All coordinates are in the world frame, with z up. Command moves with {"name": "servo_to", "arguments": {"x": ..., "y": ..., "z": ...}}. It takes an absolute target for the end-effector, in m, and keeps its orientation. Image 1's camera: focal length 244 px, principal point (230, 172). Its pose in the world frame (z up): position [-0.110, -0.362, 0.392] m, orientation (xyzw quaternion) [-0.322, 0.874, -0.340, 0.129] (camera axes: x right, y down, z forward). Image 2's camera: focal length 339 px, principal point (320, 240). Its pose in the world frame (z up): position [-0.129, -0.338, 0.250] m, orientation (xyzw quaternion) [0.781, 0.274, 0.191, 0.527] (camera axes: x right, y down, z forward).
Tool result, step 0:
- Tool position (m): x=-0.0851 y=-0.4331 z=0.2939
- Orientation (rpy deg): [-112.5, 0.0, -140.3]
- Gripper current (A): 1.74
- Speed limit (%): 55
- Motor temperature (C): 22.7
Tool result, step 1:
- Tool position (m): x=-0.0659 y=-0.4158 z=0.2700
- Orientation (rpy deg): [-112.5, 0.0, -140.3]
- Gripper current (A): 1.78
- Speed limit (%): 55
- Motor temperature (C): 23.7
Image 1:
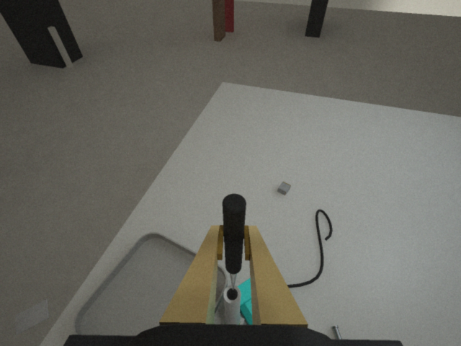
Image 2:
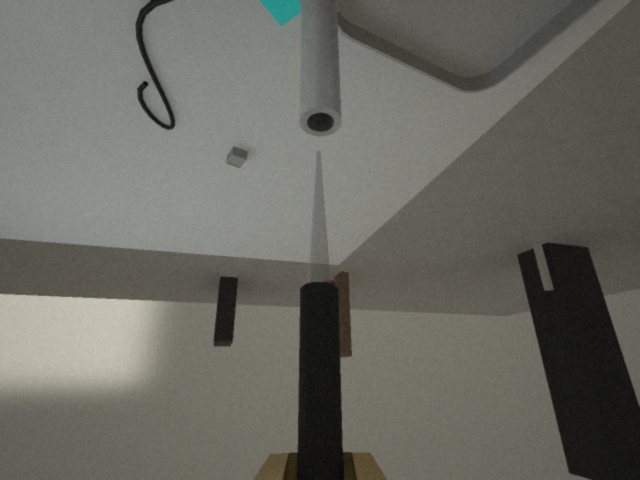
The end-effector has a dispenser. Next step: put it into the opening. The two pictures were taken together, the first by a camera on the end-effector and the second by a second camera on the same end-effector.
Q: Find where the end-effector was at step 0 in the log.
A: x=-0.0851 y=-0.4331 z=0.2939
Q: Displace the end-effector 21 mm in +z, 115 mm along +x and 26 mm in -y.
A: {"name": "servo_to", "arguments": {"x": 0.0491, "y": -0.4418, "z": 0.2910}}
